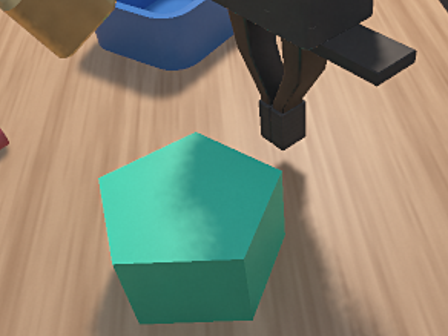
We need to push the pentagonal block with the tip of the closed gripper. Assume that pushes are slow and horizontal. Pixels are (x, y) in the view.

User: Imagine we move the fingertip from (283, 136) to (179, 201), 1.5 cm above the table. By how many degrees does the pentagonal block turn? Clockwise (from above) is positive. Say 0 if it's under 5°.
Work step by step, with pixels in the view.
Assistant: In the view, it goes mostly left.
The center of mass is at (195, 230). Projected to the push's height, it's at (197, 239).
The push's line passes above the center of mass.
Pushing left, above the center of mass, turns it counterclockwise.
Answer: -25
